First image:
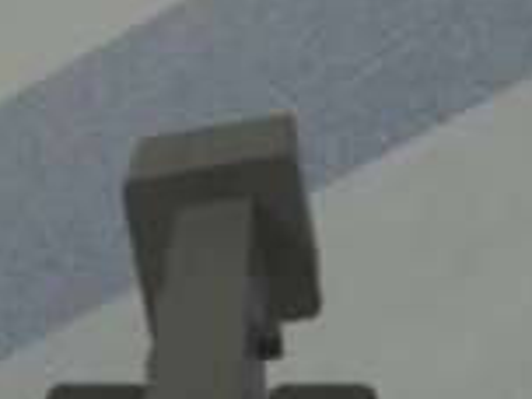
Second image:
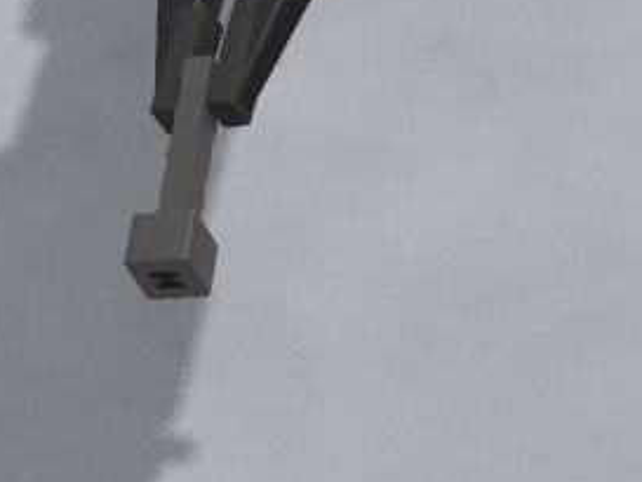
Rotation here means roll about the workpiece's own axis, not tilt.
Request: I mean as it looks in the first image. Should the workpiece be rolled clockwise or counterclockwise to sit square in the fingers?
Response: Clockwise
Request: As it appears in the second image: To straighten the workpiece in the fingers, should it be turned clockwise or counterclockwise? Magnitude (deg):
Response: 9 deg counterclockwise
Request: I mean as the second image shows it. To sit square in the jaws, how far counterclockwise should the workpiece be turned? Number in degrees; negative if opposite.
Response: 9
